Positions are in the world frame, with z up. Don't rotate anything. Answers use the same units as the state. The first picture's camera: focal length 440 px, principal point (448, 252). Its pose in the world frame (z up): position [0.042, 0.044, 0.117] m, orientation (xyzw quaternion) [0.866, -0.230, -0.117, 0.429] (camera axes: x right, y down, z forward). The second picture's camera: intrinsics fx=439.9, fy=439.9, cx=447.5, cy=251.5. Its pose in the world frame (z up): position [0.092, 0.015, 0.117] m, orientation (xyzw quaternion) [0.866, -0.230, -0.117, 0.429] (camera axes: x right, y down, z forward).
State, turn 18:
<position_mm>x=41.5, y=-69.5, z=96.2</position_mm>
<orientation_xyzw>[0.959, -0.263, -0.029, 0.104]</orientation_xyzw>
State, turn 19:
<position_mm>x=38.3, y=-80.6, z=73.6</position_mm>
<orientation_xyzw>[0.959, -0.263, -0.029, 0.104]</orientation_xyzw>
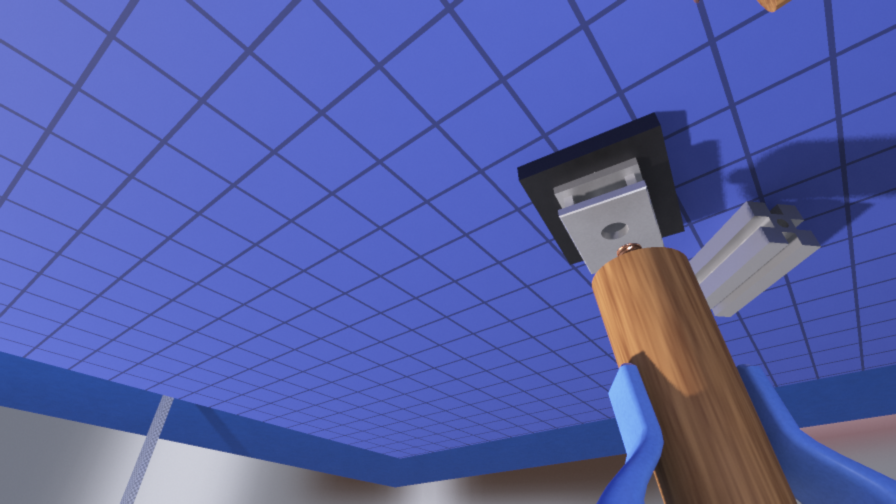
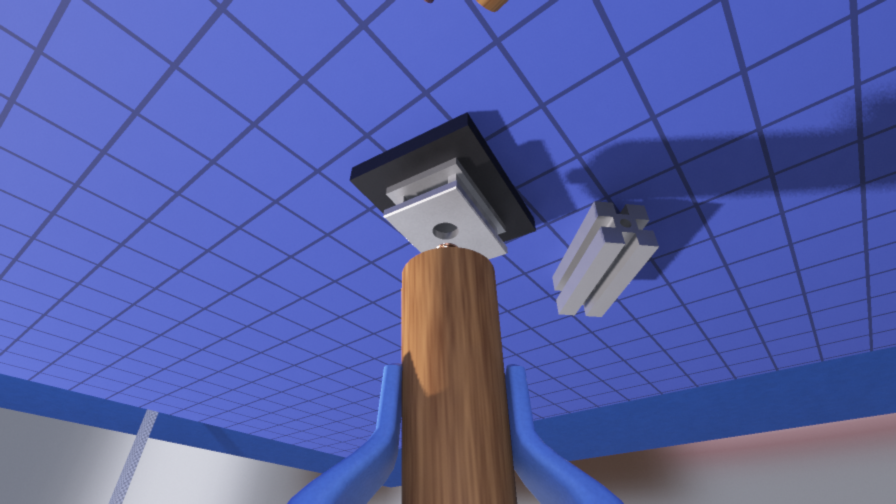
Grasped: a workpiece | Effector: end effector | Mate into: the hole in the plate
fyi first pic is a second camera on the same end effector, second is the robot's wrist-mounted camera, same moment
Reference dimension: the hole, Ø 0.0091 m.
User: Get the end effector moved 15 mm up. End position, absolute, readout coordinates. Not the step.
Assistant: x=38.3, y=-80.6, z=88.6
